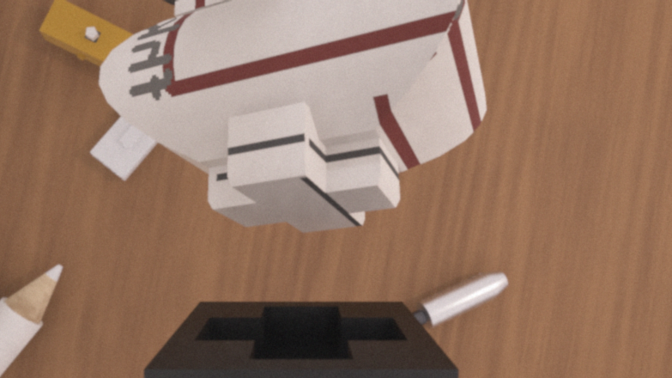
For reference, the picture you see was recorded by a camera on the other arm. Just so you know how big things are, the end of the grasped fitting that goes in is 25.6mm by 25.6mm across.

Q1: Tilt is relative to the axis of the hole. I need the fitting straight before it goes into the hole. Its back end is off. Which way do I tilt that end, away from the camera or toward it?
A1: Toward the camera.

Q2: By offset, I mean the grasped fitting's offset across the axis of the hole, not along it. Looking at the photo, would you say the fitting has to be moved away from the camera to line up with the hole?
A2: No

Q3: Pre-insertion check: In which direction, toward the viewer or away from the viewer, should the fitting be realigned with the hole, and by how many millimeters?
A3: Toward the viewer, 8 mm
